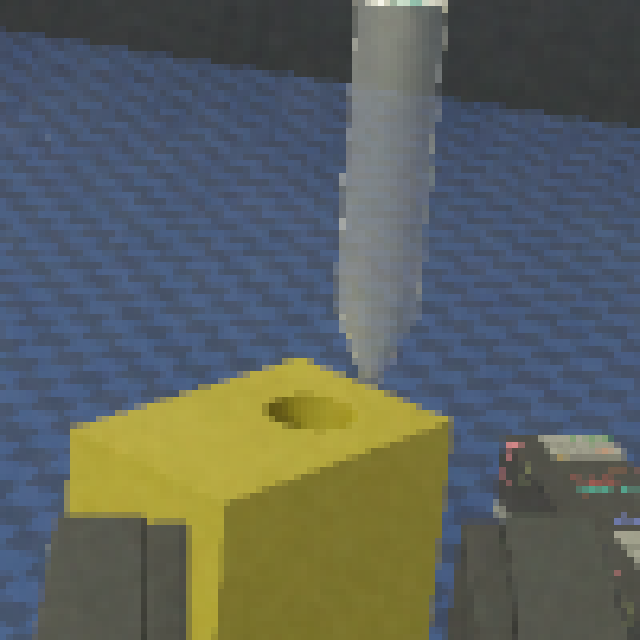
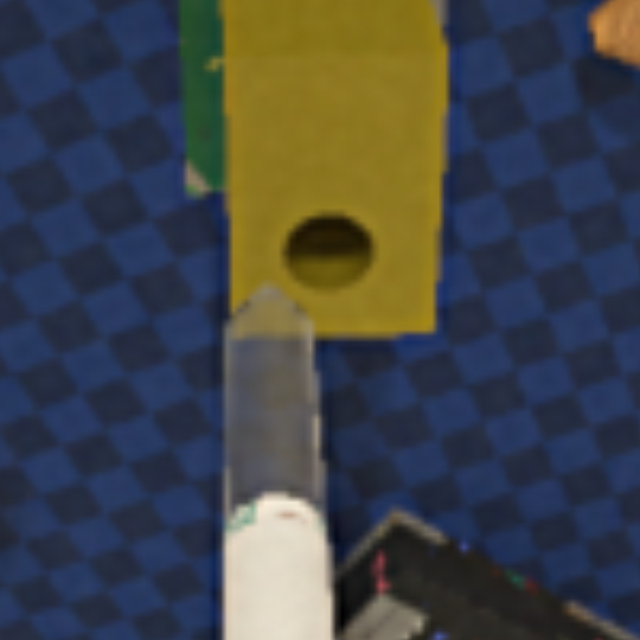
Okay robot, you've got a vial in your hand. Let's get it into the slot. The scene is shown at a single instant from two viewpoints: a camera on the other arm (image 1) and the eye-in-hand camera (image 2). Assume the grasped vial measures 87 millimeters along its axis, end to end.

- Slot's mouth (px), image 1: [311, 412]
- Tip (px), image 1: [371, 377]
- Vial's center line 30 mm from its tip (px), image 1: [392, 117]
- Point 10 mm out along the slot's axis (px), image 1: [318, 330]
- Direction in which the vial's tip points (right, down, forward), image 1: [-0.04, 0.91, 0.41]
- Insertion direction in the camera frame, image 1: [-0.06, 0.93, 0.37]
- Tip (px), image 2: [267, 294]
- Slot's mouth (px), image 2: [328, 253]
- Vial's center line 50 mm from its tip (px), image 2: [277, 587]
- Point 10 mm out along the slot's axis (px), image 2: [334, 300]
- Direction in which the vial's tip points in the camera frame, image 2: [0.02, -0.68, 0.73]
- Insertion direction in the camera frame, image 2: [0.01, -0.71, 0.70]
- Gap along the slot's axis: 6 mm
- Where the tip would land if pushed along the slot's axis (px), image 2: [265, 263]
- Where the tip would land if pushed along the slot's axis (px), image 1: [366, 429]
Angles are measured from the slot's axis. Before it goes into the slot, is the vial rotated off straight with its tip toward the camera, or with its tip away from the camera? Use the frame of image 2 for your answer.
It's rotated with its tip away from the camera.
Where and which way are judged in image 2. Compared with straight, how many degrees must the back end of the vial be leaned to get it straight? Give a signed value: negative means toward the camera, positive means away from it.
+3°
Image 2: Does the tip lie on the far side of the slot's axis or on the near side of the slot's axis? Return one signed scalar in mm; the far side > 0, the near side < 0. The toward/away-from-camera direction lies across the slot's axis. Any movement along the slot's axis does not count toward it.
1
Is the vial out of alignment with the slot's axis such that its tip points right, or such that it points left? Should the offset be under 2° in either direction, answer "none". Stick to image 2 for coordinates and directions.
none
